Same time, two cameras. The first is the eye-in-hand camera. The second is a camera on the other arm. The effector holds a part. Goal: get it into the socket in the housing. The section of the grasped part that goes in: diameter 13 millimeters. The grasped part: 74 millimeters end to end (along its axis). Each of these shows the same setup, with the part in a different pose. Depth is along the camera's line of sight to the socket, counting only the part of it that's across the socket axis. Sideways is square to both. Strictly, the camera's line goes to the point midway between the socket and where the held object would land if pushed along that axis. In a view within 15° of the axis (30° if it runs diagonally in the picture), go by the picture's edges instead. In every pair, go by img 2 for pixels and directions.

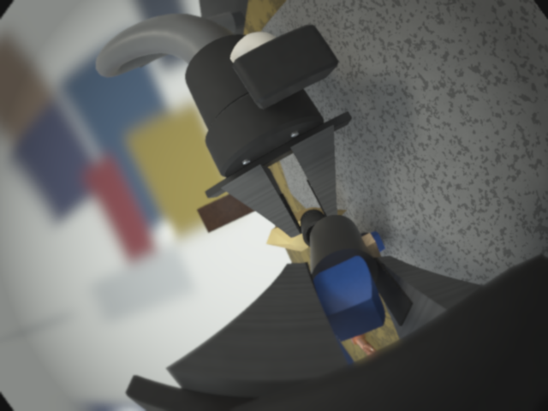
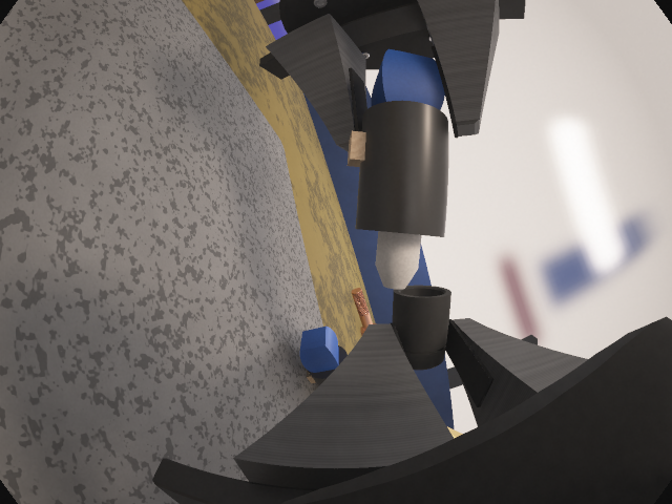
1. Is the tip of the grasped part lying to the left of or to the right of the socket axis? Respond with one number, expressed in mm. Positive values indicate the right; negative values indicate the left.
-8.9

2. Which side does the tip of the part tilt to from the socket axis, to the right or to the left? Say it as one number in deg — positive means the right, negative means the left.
-5

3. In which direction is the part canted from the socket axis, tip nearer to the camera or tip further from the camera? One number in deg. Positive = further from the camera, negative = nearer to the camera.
0

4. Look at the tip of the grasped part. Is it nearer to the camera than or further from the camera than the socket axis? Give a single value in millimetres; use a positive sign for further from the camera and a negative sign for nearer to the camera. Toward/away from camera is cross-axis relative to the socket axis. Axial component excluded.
-5.3
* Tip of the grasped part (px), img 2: [394, 286]

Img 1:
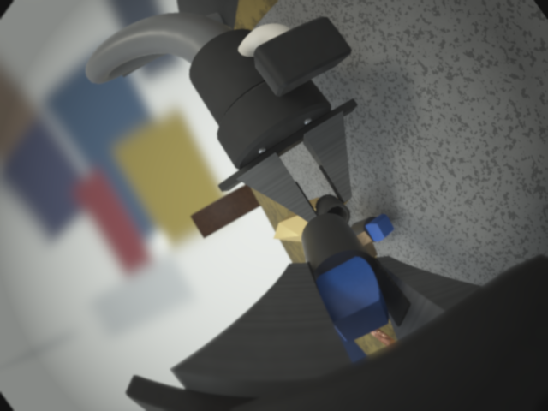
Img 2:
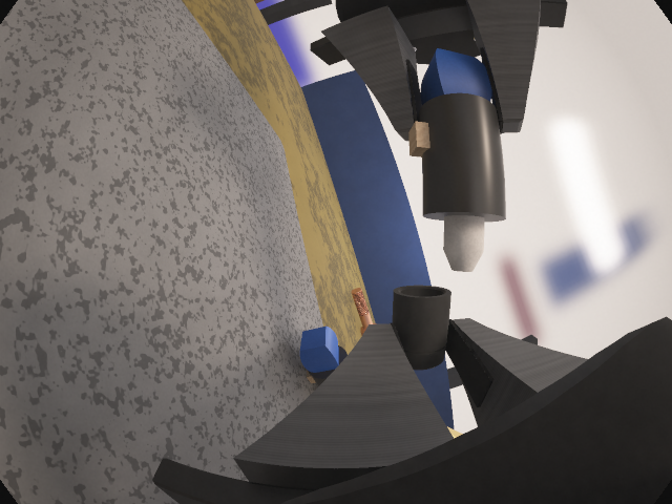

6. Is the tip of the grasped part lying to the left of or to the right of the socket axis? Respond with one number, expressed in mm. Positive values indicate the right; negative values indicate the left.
+12.6

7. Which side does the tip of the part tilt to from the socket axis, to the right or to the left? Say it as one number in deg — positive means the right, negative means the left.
-2

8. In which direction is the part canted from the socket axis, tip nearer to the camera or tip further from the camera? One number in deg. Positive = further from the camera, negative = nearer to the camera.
-2

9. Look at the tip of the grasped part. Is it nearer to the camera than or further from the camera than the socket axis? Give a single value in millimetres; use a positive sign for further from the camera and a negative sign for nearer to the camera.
-0.7
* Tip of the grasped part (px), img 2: [462, 270]

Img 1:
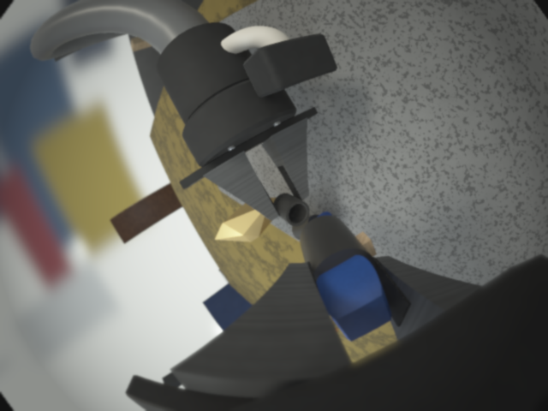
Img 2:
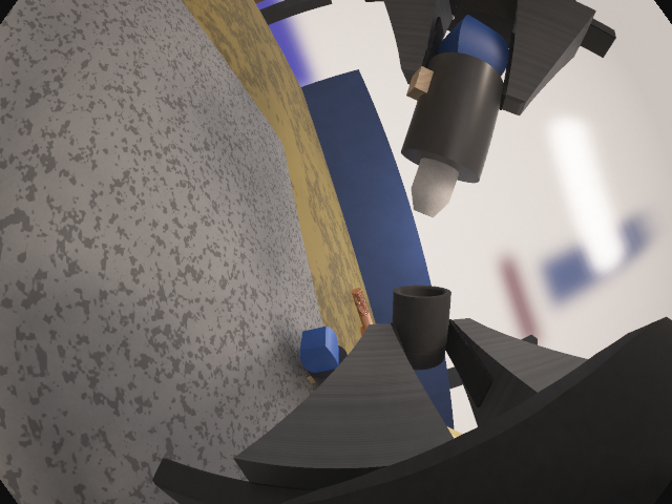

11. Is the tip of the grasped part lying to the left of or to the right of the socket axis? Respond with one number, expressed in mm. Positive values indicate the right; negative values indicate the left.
0.0

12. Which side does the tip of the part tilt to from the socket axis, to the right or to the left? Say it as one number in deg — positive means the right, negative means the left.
-22

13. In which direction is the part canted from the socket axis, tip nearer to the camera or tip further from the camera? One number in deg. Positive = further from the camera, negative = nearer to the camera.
+4

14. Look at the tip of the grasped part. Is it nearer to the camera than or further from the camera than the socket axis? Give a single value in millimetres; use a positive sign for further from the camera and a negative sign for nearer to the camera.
0.0
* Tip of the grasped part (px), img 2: [423, 213]
